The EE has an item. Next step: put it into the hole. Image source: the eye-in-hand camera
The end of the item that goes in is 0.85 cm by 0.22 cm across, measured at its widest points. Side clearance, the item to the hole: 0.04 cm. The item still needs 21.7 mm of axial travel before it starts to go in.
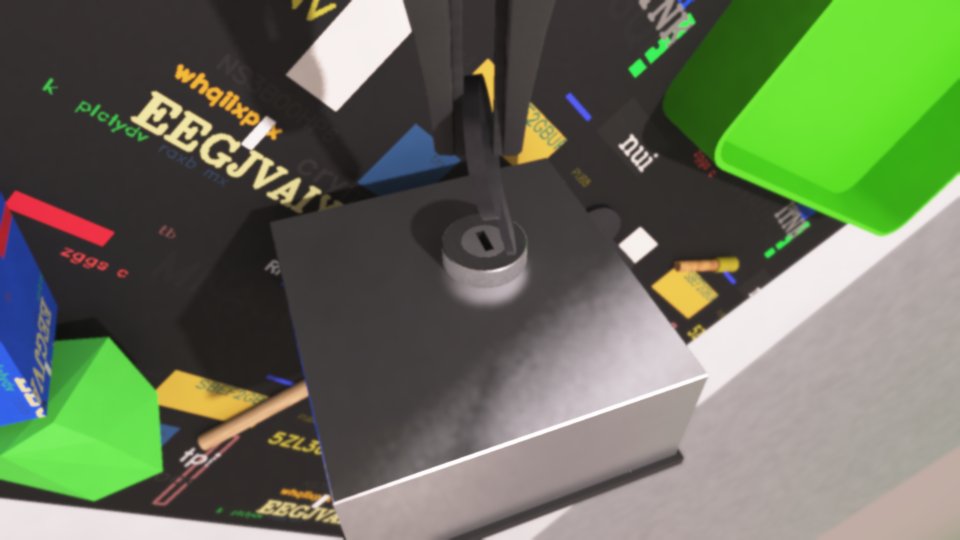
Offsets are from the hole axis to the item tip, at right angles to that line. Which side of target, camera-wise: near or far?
Near.

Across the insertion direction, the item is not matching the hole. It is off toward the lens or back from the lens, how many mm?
Toward the lens, 26.5 mm.

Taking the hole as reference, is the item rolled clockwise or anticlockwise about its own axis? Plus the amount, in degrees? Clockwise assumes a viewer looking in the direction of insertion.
Clockwise, 21 degrees

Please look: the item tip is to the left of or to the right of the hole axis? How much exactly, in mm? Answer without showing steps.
Right, 7.8 mm

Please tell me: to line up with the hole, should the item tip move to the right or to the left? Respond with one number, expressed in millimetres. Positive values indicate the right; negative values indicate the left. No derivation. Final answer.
-7.8

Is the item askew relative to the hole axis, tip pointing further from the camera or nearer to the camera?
Further

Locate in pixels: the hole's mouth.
x=484, y=240

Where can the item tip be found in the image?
x=511, y=250

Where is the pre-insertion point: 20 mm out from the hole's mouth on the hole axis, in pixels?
x=484, y=190

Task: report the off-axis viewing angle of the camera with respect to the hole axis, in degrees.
47 degrees

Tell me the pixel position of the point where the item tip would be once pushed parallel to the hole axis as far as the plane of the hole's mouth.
x=509, y=305
